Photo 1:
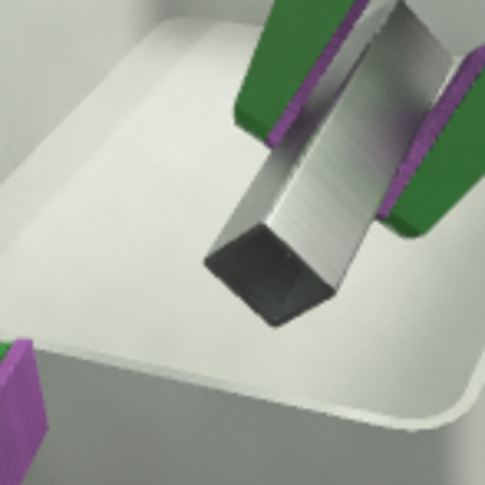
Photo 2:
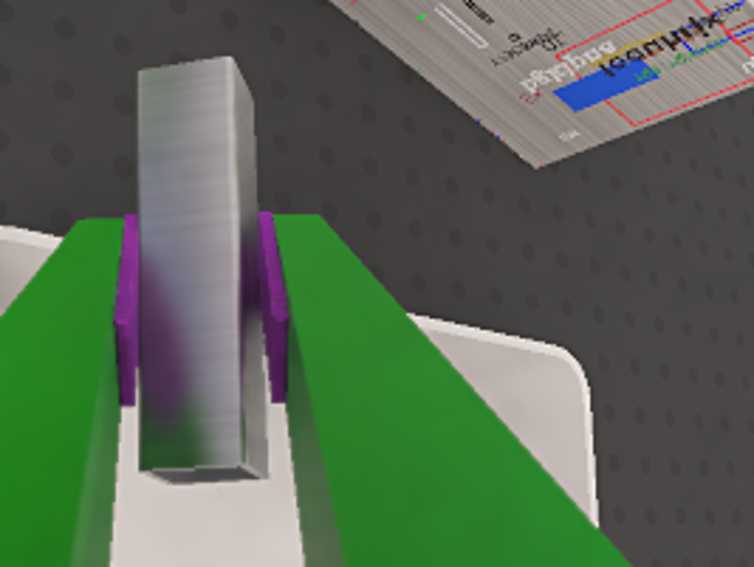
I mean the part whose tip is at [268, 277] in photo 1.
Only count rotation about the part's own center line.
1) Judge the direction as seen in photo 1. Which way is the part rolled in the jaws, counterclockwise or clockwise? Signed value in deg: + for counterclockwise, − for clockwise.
-15
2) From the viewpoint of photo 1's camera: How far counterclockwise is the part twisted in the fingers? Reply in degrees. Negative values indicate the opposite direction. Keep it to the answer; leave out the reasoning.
-15
